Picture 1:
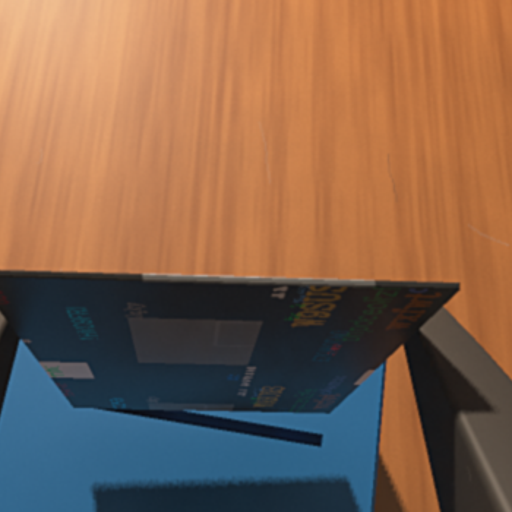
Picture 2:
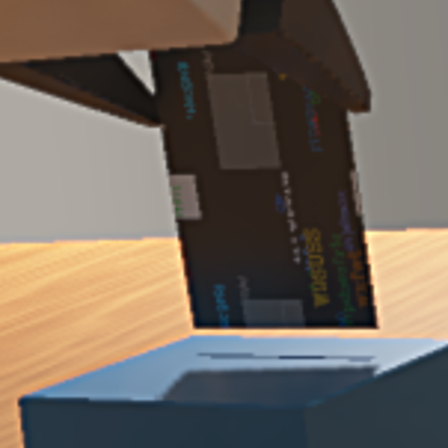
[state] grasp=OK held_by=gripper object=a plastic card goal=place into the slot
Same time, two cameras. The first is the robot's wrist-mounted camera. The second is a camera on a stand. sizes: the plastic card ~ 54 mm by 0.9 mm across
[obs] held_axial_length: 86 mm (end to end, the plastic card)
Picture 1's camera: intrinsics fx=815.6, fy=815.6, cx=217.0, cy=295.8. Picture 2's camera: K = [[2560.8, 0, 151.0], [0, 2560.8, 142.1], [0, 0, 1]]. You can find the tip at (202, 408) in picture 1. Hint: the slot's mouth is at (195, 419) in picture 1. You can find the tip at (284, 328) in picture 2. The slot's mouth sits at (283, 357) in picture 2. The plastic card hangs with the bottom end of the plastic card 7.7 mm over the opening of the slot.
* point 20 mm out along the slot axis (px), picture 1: (194, 387)
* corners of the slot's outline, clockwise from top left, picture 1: (73, 392), (323, 434), (321, 447), (69, 404)
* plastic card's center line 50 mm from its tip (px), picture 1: (209, 354)
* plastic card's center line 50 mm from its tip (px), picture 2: (256, 149)
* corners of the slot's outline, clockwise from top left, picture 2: (194, 356), (200, 354), (375, 357), (369, 360)
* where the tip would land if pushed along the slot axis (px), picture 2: (287, 357)
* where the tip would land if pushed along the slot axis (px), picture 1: (202, 420)
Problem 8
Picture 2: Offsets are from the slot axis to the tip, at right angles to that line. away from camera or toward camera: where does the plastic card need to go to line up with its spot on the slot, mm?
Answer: away from camera, 0.8 mm
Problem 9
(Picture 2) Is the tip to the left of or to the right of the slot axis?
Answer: right
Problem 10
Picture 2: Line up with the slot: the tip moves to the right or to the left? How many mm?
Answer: left, 1.2 mm
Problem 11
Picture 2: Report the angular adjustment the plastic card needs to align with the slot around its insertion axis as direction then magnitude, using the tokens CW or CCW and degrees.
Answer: CW 9
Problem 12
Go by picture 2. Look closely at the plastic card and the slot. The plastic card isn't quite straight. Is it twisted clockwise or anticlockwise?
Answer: anticlockwise
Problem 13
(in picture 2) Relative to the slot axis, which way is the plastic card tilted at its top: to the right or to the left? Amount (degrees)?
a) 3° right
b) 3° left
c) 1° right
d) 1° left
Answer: b
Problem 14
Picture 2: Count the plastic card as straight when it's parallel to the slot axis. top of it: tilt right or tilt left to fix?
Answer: right
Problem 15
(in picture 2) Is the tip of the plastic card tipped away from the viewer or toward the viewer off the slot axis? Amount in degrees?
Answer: away, 9°
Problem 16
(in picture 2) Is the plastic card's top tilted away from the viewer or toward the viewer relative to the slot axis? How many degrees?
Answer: toward, 9°
